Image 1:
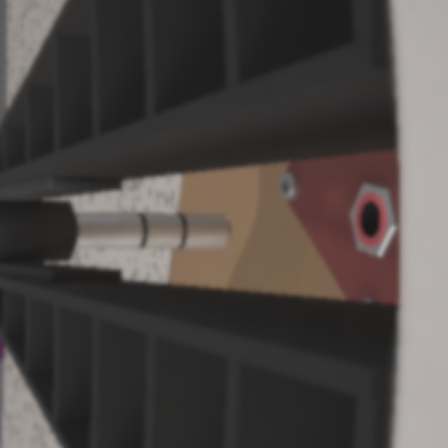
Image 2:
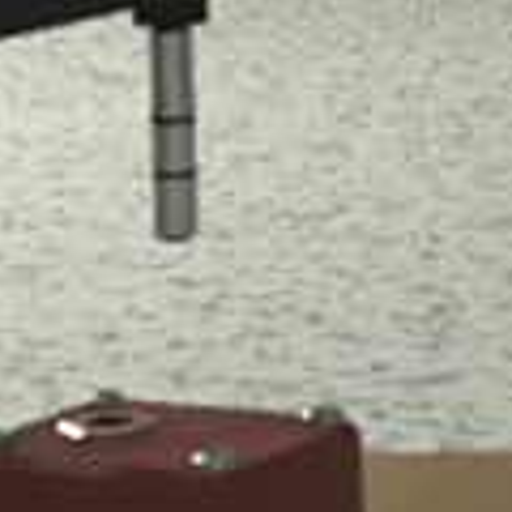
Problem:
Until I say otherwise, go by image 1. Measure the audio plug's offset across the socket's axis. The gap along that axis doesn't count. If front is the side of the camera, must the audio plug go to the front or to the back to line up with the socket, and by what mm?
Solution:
To the front, 11 mm.

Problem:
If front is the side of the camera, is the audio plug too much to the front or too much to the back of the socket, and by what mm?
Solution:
Too much to the back, 11 mm.

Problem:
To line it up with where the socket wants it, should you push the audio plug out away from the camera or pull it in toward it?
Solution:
Pull in

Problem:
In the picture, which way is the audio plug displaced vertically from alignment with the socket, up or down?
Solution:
Down

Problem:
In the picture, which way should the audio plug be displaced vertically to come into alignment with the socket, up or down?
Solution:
Up

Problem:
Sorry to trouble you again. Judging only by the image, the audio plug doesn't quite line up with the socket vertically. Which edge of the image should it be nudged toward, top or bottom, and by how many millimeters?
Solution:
Top, 2 mm

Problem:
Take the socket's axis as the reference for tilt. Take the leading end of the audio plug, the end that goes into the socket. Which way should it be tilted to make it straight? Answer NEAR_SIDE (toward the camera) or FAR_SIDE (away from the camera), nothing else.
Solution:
FAR_SIDE

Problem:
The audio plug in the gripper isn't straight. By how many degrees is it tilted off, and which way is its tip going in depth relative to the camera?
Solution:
2°, tip toward the camera

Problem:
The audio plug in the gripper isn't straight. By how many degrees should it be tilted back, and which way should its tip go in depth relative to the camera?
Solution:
2°, tip away from the camera
